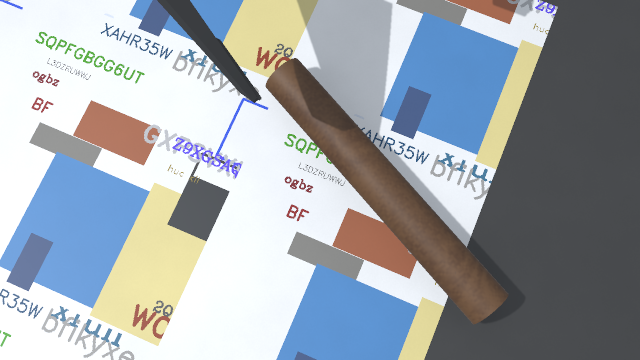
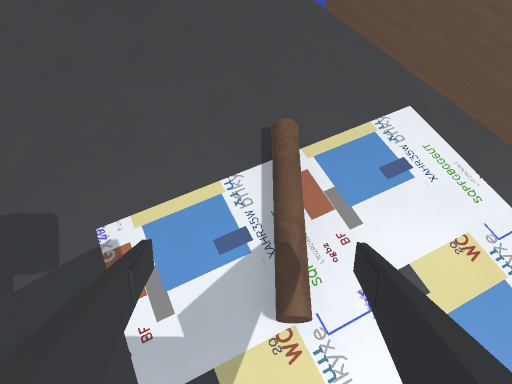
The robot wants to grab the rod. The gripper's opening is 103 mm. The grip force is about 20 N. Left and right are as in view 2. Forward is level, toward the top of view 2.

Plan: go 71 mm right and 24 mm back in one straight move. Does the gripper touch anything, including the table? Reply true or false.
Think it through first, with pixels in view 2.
Path of the gripper's tip: (254, 255) to (402, 304)
Height above the table: 69 mm to 69 mm
Nothing is in the way.
Answer: false
